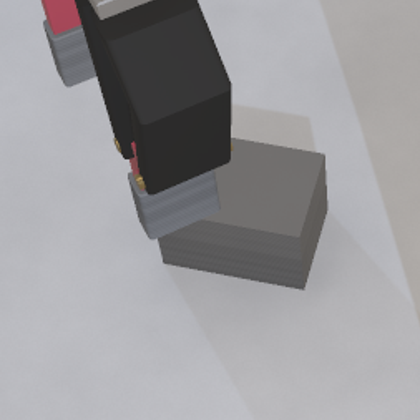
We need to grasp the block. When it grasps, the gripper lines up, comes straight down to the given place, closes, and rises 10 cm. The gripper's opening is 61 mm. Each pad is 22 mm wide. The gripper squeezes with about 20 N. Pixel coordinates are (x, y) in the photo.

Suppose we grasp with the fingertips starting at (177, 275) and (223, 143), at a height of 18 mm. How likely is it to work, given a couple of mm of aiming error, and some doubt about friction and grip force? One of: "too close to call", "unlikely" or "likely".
likely
